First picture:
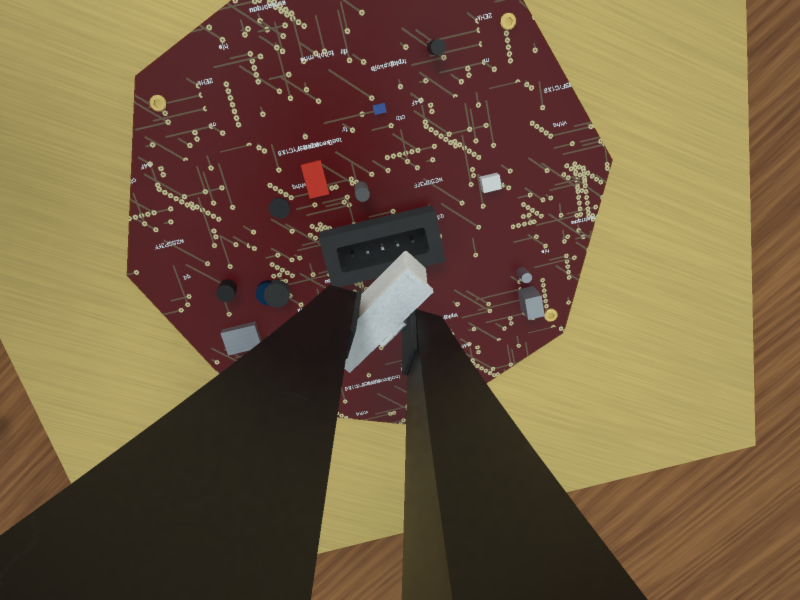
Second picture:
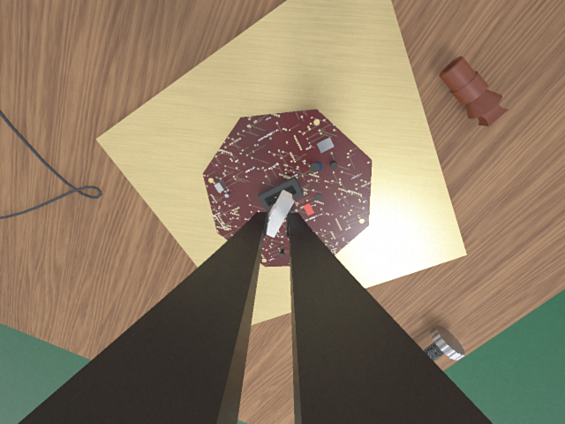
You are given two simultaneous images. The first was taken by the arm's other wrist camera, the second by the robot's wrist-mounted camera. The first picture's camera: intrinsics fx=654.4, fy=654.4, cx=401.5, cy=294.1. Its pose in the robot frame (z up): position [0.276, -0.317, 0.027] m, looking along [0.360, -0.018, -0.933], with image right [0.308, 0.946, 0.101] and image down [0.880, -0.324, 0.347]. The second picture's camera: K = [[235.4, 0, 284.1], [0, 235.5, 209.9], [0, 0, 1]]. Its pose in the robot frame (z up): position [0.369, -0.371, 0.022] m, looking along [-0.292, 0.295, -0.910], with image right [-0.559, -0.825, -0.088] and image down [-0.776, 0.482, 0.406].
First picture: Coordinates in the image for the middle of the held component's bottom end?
(380, 295)

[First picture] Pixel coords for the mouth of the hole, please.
(383, 250)

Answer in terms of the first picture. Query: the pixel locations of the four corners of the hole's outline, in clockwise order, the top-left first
(335, 248), (424, 226), (430, 252), (342, 273)

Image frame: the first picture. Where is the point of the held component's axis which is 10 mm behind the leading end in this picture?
(378, 312)

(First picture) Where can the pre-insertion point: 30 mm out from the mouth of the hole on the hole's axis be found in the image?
(392, 287)

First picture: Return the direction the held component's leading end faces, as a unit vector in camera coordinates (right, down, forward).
[0.00, -0.37, 0.93]

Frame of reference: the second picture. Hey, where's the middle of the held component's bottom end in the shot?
(278, 208)

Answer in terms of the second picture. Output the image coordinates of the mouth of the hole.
(280, 195)

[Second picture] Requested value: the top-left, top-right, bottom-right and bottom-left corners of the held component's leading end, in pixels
(282, 189), (292, 194), (275, 225), (265, 221)

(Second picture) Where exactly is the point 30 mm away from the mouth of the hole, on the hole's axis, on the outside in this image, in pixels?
(275, 212)

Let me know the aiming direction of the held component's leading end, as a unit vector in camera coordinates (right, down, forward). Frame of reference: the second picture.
[0.00, -0.37, 0.93]

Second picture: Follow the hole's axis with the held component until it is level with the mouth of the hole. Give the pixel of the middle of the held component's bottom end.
(283, 192)

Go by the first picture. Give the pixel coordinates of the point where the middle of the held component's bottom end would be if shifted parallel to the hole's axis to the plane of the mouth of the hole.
(372, 257)

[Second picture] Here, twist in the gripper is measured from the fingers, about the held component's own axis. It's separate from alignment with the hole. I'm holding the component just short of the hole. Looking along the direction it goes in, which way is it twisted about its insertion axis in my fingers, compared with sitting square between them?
Clockwise

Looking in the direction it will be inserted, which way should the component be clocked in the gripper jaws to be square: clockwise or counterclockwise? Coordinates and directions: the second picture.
Counterclockwise

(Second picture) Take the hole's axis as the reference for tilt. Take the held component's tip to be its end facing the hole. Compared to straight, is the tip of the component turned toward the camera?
No

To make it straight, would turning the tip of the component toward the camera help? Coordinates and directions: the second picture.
Yes

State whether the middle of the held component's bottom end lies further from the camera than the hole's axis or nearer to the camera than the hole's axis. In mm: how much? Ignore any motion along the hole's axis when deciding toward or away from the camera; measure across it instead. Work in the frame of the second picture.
3 mm nearer

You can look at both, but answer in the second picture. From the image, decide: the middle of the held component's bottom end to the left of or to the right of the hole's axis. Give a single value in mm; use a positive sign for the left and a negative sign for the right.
-1

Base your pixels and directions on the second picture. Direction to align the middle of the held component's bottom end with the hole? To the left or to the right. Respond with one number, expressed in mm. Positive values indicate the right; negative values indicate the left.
-1

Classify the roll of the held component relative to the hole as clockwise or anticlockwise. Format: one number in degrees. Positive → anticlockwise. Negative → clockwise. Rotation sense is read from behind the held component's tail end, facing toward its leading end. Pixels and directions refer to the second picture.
34

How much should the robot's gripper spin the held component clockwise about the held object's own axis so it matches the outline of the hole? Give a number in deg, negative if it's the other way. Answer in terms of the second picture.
34

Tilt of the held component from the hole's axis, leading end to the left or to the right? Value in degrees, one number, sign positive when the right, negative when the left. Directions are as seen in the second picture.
-4

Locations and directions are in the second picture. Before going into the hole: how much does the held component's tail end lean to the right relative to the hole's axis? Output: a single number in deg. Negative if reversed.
4
